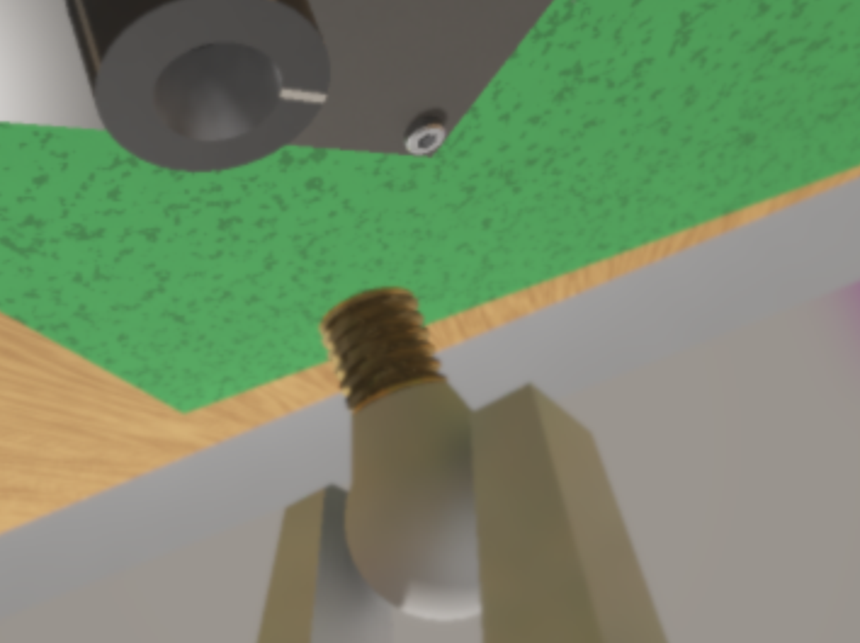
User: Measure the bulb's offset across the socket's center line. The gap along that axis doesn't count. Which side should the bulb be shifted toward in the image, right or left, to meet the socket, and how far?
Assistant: Left, 7 mm
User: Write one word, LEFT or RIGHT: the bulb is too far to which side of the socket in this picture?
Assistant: RIGHT
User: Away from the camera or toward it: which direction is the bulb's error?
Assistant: Away from the camera.
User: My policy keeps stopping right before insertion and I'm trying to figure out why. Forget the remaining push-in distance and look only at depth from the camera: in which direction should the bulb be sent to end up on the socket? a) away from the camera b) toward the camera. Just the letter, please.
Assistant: b
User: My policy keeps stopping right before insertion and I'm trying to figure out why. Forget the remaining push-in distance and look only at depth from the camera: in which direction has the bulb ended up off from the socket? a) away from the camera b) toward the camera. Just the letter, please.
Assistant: a
